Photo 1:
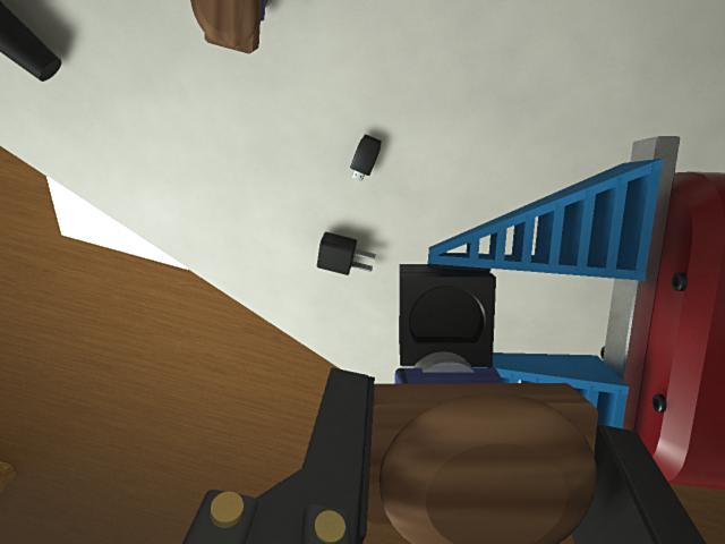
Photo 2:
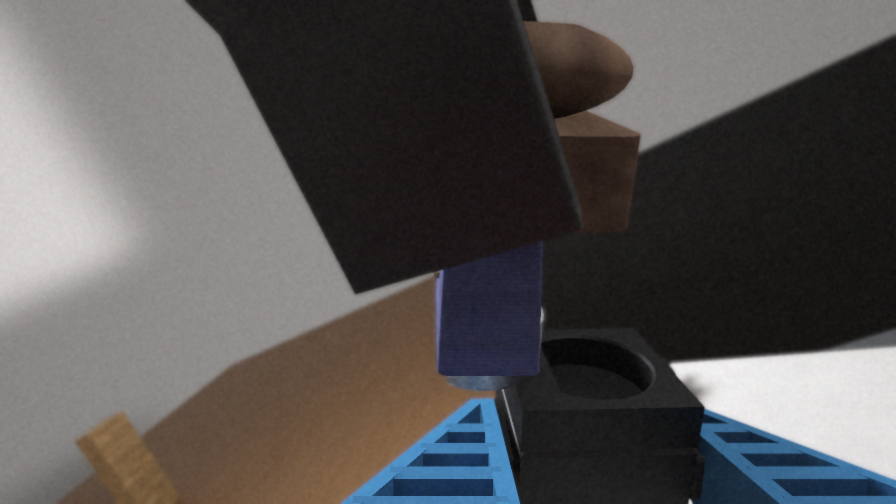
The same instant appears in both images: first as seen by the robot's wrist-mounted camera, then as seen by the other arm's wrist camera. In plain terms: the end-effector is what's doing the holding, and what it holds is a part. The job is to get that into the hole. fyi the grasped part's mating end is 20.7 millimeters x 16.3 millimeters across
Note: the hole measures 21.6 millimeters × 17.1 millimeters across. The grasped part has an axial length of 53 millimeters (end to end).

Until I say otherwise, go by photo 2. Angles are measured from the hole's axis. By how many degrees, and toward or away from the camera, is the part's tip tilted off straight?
4.9 degrees, away from the camera.
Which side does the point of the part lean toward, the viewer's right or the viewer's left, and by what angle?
The viewer's left, 1.6°
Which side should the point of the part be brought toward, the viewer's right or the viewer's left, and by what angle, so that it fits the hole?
The viewer's right, 1.6°
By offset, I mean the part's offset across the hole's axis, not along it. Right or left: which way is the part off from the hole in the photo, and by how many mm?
Left, 18.5 mm
